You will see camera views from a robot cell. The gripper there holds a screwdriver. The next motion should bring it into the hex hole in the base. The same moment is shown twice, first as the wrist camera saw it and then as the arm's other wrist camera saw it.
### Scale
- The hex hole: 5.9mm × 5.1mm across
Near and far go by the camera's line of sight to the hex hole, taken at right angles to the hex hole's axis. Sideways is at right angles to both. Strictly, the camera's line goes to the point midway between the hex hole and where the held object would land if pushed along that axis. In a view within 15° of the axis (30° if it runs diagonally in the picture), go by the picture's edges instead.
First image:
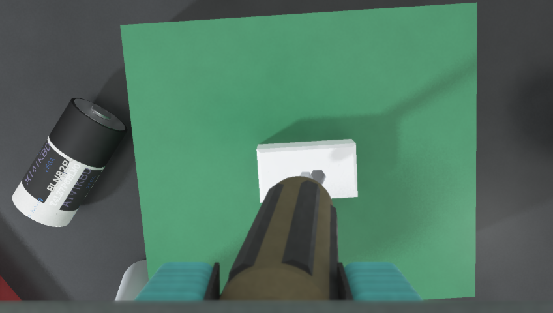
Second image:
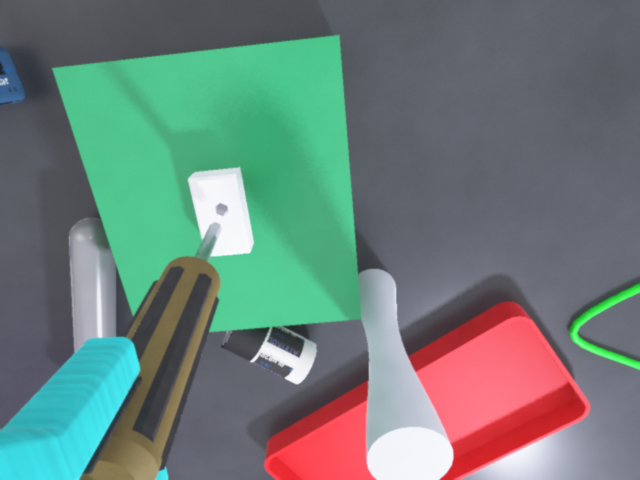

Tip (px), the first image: (305, 178)
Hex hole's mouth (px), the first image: (317, 177)
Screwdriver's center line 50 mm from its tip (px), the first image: (295, 226)
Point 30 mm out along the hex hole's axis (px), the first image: (325, 200)
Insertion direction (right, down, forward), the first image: [0.00, -0.18, 0.98]
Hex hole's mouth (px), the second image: (221, 209)
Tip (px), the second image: (215, 226)
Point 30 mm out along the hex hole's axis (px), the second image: (202, 240)
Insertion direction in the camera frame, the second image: [0.00, -0.40, 0.92]
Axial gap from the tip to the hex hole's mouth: 6.8 mm
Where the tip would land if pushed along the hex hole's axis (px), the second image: (219, 220)
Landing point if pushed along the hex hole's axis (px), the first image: (304, 173)
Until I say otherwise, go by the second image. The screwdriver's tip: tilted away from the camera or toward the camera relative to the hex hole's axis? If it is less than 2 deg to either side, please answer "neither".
Toward
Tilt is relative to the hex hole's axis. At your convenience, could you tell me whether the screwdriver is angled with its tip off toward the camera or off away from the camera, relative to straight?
Toward
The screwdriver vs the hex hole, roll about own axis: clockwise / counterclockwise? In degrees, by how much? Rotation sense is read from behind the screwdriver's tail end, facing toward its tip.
Clockwise, 4 deg
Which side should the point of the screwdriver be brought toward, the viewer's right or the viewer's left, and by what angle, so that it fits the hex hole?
The viewer's right, 4°
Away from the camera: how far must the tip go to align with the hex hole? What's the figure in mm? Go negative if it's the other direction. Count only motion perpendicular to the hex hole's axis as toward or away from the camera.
-4.4
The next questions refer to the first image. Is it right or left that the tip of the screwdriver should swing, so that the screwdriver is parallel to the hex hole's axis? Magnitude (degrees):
Left, 6 deg
